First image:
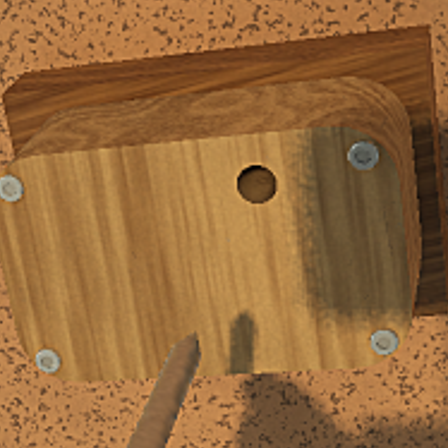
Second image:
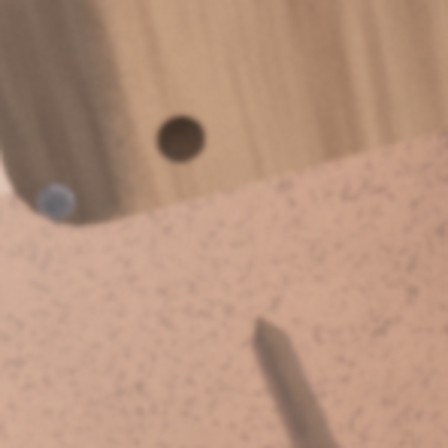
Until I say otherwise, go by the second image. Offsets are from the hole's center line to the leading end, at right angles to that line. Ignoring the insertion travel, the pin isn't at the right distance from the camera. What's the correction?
Move it farther from the camera.
